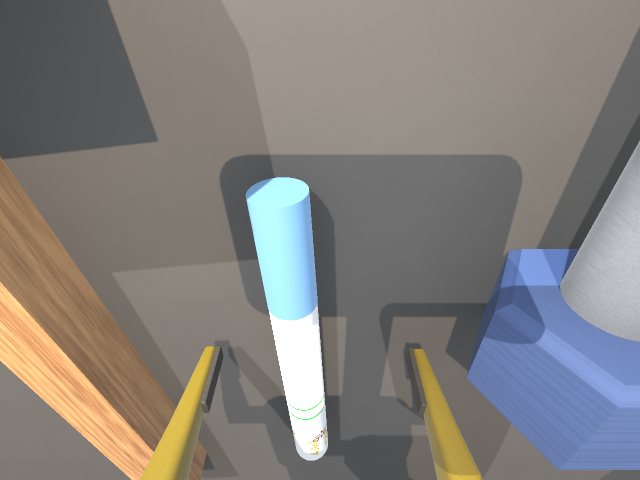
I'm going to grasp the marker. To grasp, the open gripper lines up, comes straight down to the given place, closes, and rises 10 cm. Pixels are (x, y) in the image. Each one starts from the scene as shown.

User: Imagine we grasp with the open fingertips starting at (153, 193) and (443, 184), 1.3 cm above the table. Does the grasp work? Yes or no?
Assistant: No

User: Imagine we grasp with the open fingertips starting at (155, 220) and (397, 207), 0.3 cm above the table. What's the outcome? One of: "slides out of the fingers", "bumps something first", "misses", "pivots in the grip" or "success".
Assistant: success

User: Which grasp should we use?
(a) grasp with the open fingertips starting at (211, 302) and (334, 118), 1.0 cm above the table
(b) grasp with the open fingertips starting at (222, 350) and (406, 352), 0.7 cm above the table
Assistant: (b)

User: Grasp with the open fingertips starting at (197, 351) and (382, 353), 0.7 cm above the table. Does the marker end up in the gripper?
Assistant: Yes

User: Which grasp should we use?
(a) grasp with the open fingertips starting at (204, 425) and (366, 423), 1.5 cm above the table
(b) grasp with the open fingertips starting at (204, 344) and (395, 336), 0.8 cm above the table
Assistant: (b)

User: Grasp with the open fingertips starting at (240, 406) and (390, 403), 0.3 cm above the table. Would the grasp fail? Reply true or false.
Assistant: false
